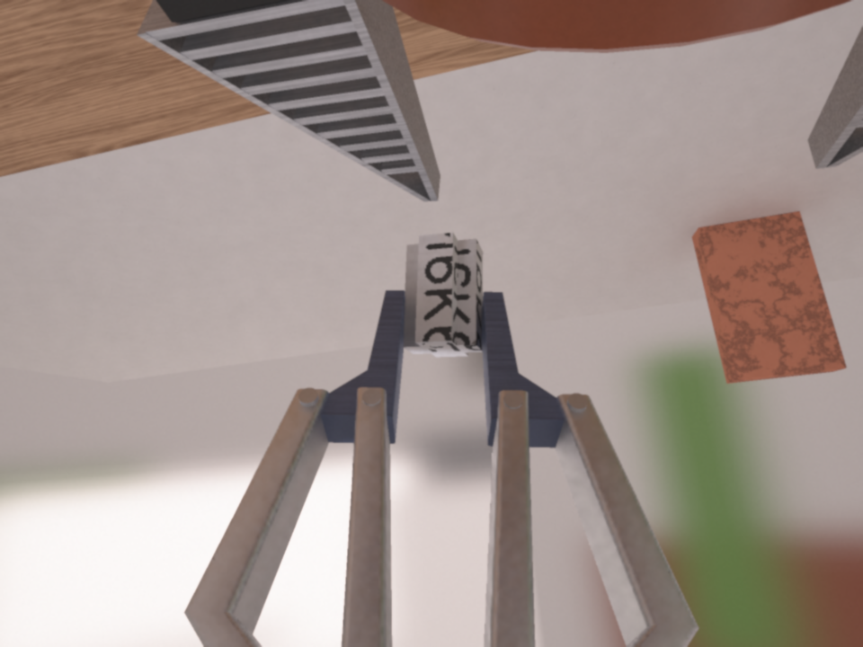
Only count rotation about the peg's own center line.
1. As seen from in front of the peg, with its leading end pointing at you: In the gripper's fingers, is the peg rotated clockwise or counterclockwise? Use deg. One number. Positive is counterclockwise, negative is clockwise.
-15

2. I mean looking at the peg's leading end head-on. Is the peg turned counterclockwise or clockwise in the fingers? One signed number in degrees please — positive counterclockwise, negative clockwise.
-15

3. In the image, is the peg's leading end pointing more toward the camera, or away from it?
away
